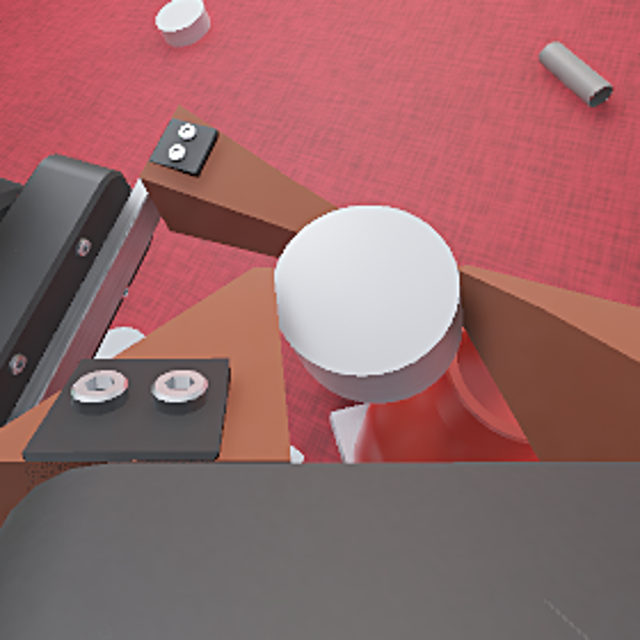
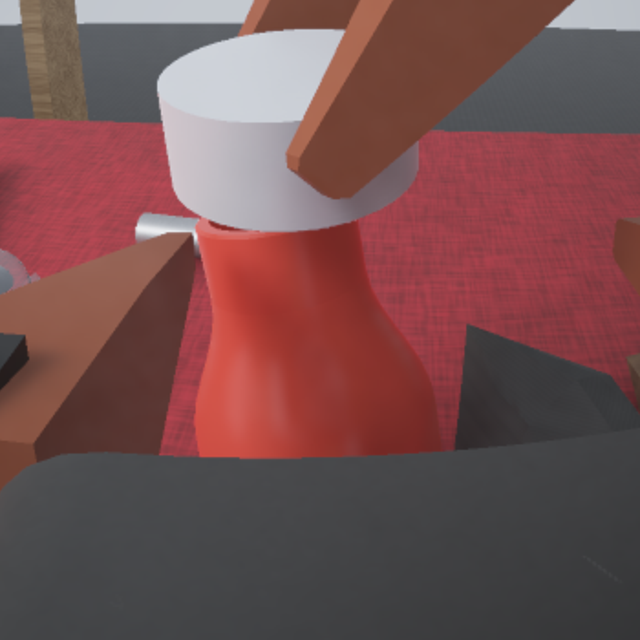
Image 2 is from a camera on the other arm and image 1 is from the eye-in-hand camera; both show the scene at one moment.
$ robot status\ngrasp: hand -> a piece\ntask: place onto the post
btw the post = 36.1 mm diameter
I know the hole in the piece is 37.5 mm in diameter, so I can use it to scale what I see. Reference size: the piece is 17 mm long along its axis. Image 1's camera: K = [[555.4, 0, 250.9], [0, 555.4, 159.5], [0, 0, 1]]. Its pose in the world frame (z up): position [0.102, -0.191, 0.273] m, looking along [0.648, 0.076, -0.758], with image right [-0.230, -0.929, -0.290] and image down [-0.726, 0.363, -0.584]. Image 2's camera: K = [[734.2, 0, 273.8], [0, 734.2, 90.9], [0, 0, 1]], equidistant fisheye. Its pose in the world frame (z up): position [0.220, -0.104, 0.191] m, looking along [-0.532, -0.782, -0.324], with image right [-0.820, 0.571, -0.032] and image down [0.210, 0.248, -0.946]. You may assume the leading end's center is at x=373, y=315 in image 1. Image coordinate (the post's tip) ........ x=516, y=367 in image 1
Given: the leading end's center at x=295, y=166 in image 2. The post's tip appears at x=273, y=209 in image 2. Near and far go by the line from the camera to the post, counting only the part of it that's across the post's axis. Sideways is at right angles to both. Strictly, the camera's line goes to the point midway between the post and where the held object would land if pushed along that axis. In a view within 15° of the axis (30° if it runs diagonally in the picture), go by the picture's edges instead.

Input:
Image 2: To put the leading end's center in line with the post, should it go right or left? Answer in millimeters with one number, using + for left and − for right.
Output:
5.5
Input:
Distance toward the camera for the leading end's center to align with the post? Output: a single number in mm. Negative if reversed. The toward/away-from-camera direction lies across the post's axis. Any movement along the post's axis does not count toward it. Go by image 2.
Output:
-38.3
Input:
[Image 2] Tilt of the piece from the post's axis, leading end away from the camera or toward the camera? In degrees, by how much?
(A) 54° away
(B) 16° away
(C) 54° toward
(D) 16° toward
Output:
B
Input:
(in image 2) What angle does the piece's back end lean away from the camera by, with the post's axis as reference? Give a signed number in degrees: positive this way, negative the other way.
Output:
-16
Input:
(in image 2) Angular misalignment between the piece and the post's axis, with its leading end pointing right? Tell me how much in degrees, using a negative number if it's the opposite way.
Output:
-5
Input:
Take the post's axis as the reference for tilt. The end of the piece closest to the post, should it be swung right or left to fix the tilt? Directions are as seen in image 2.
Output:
It should be swung right.
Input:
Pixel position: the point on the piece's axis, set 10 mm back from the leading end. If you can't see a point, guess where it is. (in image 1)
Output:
x=366, y=297
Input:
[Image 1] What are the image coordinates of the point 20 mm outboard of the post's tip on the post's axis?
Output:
x=545, y=334
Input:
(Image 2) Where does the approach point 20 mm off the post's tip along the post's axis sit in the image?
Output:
x=256, y=121
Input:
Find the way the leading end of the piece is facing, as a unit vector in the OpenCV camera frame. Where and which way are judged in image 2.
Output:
[0.09, 0.93, 0.37]
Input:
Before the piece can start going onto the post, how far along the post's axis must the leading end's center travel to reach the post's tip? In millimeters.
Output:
16.6 mm
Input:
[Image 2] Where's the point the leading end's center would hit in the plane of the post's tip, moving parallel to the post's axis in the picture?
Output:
x=312, y=258
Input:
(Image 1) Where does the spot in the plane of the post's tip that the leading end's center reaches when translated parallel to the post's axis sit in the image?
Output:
x=364, y=343
